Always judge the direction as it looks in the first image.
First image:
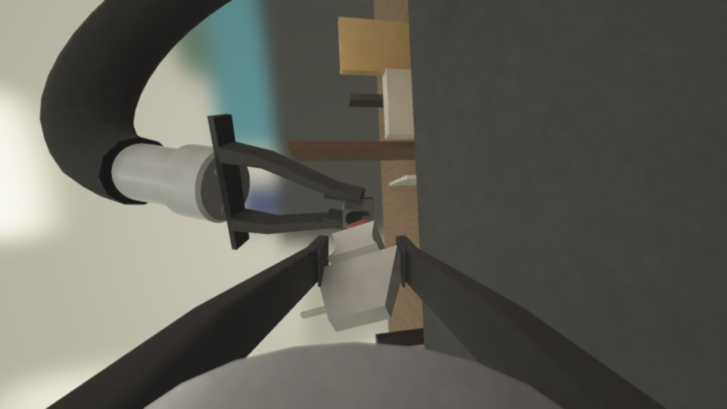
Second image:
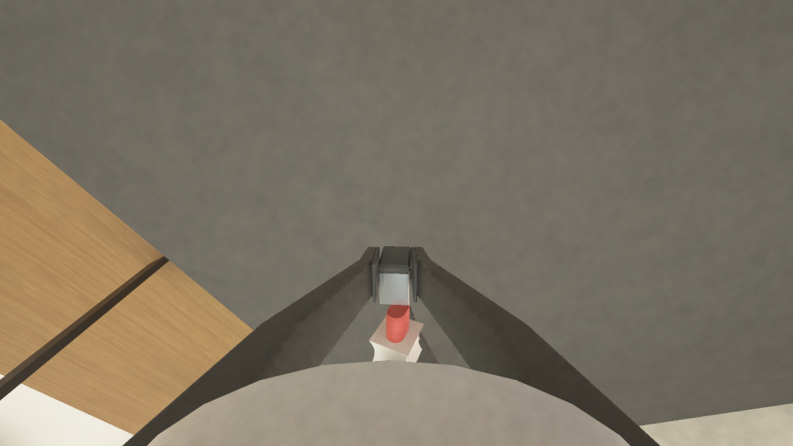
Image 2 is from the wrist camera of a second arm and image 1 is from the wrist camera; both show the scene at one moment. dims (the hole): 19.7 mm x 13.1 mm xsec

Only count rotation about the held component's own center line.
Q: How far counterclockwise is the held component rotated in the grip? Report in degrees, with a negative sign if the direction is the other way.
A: 20
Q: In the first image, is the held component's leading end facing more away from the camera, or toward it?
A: Away
